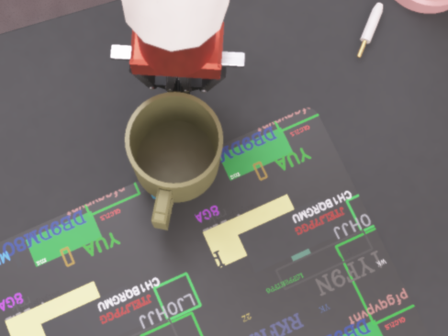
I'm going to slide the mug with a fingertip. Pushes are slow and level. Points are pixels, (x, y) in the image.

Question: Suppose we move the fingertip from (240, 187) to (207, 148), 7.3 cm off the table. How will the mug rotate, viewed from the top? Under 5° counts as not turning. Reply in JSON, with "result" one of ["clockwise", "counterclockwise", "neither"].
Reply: {"result": "counterclockwise"}
